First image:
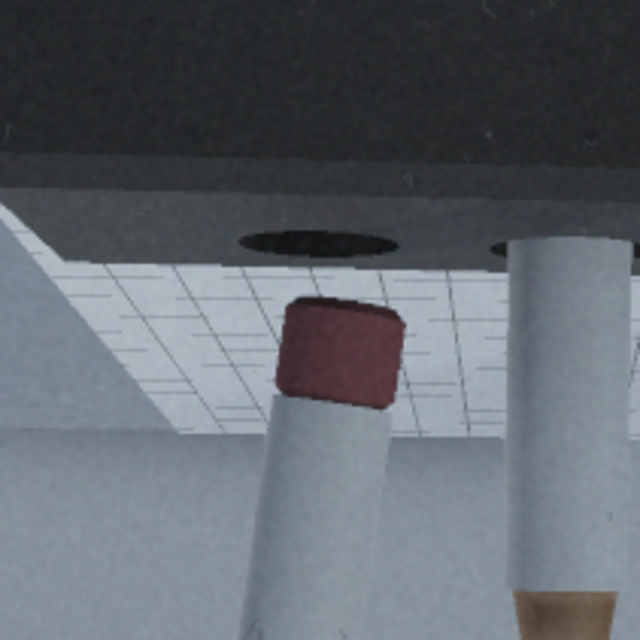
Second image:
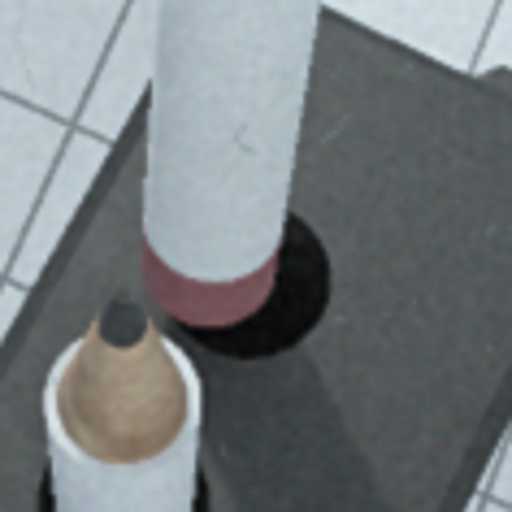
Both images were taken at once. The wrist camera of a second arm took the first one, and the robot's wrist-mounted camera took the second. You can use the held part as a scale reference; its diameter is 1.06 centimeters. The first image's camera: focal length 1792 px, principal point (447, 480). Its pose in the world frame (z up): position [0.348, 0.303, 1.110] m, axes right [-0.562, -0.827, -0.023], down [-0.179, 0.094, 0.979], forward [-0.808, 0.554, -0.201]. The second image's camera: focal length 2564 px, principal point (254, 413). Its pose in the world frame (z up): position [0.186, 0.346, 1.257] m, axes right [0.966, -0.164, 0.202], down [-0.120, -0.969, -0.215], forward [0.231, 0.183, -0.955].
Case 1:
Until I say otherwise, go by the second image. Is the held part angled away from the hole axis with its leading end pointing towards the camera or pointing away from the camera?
towards
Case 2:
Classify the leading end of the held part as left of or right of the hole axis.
left
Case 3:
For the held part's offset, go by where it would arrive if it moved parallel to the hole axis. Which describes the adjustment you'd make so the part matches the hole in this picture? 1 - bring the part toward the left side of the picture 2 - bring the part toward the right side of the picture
2
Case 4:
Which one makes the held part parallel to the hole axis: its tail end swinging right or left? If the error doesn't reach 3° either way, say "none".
none
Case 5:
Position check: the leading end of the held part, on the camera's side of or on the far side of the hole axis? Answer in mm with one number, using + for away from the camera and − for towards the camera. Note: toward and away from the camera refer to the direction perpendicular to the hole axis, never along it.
-1
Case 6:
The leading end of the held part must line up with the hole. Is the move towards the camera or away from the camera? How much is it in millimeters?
away, 1 mm
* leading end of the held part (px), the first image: (347, 303)
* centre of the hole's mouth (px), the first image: (318, 244)
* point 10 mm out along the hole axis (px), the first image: (316, 361)
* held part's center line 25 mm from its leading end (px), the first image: (306, 589)
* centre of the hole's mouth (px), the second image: (247, 278)
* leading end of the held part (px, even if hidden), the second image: (207, 271)
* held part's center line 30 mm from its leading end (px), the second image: (229, 73)
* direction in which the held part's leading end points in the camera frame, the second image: [-0.07, 0.40, 0.91]
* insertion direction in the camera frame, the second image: [-0.05, 0.28, 0.96]
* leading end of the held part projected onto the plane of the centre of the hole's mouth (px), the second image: (205, 291)
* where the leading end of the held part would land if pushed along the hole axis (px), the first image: (348, 250)
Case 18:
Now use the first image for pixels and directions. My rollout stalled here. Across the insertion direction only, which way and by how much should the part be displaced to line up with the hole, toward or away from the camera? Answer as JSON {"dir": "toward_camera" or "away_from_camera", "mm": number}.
{"dir": "toward_camera", "mm": 2}
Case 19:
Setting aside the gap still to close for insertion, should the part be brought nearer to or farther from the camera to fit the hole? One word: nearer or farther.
nearer
